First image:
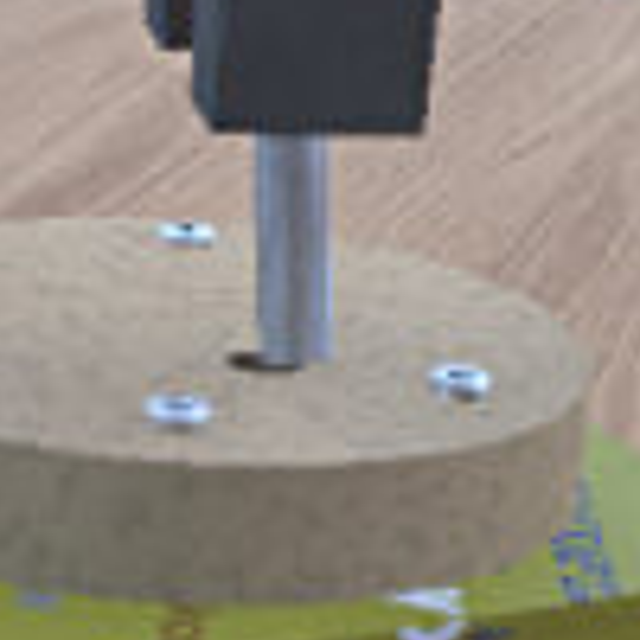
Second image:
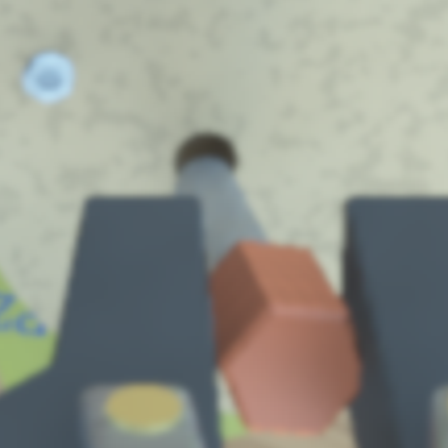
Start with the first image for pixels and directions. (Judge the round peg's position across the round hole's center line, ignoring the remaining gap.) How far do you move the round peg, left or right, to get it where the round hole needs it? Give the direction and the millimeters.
2.2 mm left
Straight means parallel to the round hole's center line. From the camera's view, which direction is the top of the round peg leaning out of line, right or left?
Left
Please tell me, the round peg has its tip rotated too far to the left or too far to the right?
Too far to the right.
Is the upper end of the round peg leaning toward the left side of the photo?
Yes
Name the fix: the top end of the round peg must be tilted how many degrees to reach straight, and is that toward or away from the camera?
3 degrees toward the camera
